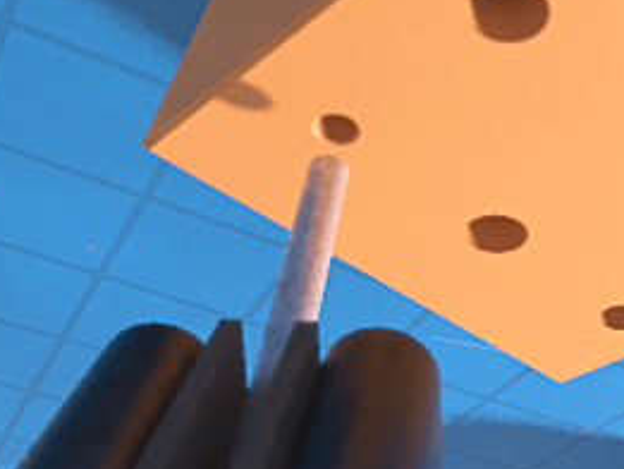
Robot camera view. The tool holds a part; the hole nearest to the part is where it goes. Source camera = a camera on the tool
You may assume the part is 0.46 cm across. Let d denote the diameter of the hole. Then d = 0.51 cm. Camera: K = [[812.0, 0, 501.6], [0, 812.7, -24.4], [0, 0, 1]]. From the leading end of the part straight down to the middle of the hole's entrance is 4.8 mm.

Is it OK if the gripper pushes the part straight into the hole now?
Yes. It's lined up and straight, so guide it straight in.
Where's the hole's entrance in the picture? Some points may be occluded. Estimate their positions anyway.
(336, 129)
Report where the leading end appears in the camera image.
(329, 163)
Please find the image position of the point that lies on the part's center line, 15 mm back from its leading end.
(300, 285)
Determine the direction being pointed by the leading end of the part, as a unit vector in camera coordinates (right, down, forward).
[0.02, -0.62, 0.79]
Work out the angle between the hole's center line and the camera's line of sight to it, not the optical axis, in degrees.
50 deg
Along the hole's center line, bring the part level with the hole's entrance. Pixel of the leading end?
(337, 131)
